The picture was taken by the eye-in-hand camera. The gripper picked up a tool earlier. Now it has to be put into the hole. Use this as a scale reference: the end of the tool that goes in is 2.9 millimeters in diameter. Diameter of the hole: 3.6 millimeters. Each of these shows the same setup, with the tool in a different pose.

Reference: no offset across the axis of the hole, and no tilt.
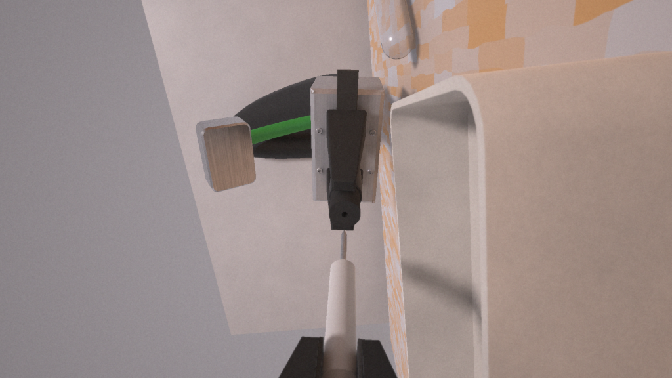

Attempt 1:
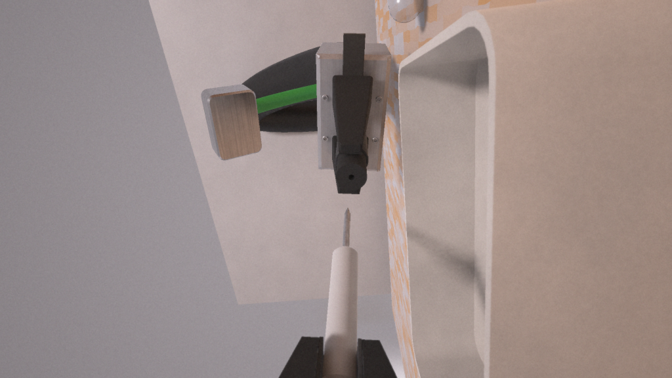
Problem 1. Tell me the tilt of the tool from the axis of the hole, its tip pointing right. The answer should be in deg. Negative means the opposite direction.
1
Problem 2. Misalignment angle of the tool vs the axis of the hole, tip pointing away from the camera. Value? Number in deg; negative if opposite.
-8
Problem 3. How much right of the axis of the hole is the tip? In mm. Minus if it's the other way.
-1.5
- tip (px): (347,207)

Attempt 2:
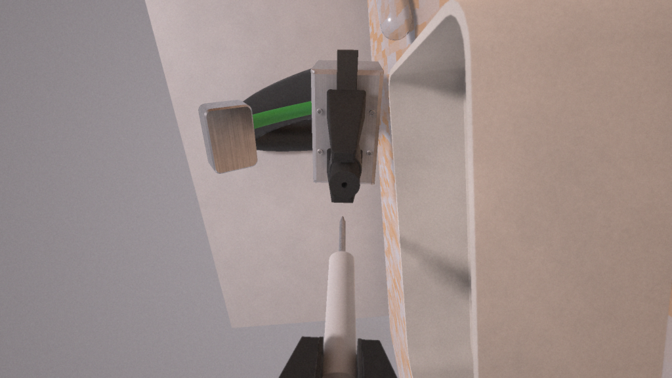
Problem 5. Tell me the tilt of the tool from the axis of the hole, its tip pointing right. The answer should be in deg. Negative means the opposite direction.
-1
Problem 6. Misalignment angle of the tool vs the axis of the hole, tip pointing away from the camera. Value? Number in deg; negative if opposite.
-7
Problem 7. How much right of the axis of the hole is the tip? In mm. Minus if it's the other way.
-0.3
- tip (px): (342,216)

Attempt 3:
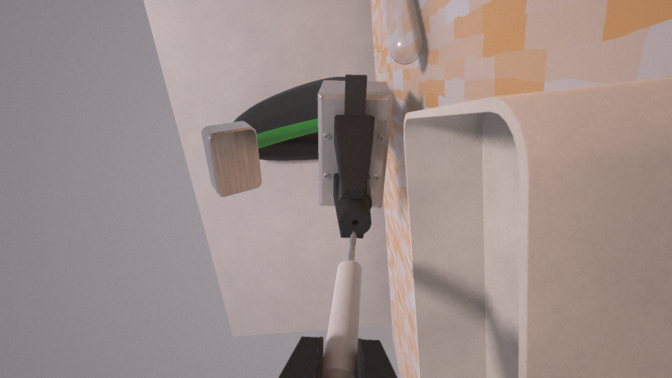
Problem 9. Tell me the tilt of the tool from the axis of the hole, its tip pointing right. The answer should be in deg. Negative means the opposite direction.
4
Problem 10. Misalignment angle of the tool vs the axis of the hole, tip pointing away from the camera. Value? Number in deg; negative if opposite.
1
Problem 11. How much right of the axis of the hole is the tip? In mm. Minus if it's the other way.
-0.7
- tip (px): (354,231)

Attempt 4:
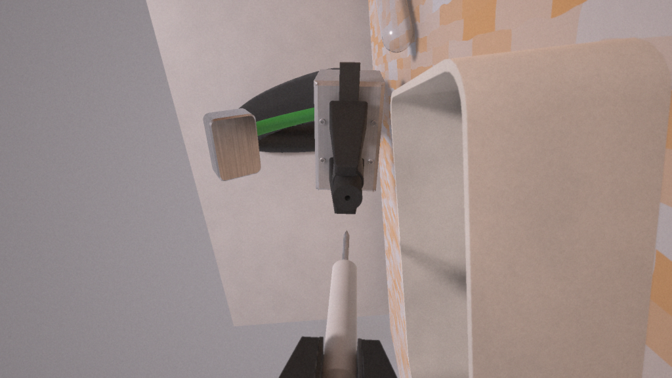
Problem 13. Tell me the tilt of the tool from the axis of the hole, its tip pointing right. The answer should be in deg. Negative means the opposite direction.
1
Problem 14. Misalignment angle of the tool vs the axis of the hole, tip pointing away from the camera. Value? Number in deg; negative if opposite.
1
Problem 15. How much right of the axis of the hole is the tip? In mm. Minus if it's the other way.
0.0
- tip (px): (346,230)

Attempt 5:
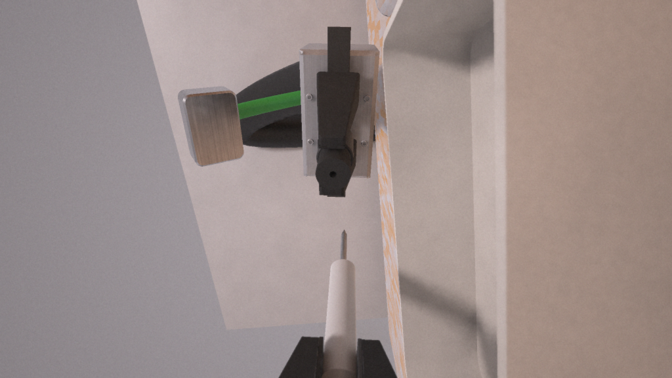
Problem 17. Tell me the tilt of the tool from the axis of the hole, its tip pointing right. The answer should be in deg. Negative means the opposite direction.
0
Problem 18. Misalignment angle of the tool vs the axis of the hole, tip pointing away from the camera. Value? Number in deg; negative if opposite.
0
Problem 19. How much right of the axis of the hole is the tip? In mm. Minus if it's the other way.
7.4
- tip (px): (344,229)

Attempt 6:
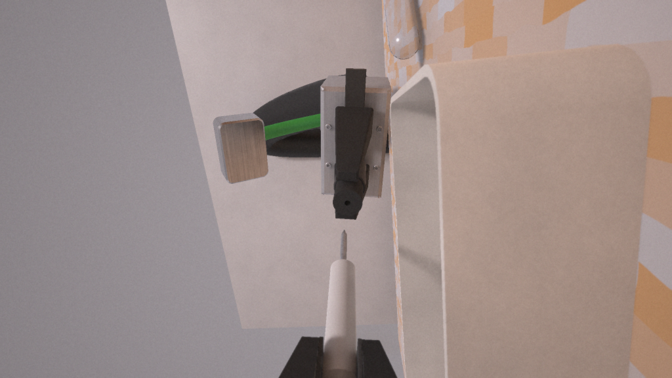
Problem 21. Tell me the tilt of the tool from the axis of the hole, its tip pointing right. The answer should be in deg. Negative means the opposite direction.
-3
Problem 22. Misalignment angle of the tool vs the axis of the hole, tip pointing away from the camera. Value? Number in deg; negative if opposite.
0
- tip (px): (344,229)

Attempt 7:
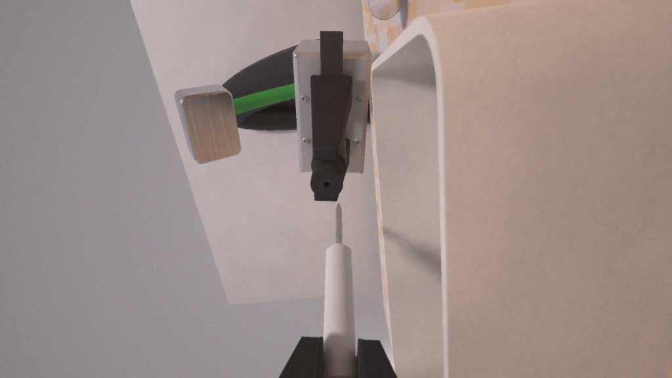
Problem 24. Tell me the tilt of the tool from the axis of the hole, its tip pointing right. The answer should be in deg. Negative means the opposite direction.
-2
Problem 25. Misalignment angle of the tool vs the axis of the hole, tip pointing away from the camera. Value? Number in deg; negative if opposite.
-9
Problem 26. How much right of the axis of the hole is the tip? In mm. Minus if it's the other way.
6.7
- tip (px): (338,203)
